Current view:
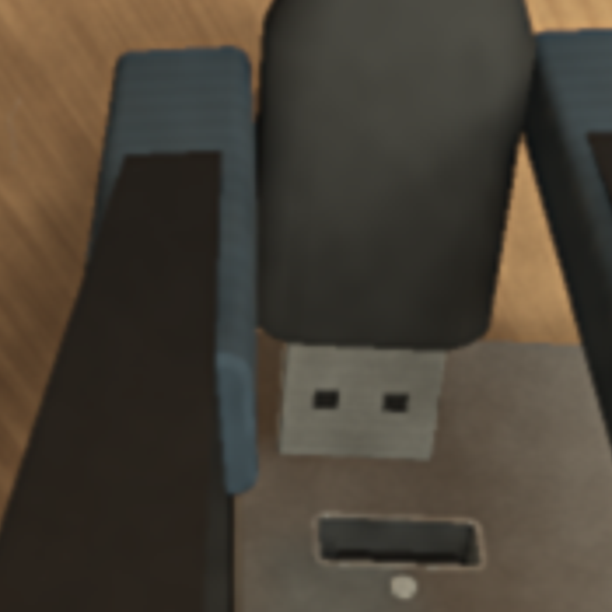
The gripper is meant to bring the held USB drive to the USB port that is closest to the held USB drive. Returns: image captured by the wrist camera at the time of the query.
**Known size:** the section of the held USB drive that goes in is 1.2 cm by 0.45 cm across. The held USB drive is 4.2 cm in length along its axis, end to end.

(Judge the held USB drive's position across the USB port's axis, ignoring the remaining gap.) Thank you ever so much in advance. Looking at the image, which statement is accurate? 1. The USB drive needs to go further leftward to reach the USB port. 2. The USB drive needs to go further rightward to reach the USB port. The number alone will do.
2

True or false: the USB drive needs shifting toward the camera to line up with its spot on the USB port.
True

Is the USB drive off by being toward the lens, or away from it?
Away from the lens, 4 mm.

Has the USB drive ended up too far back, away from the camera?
Yes
